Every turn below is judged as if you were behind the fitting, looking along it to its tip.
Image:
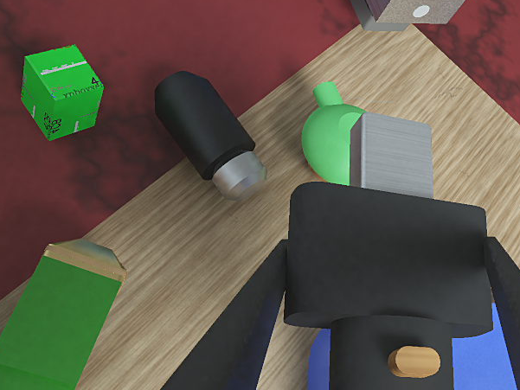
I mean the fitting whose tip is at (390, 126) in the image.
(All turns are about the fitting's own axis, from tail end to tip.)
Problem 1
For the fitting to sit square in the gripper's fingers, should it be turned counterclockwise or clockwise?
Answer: counterclockwise
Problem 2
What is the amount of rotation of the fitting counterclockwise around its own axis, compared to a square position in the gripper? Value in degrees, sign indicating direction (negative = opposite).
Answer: -23
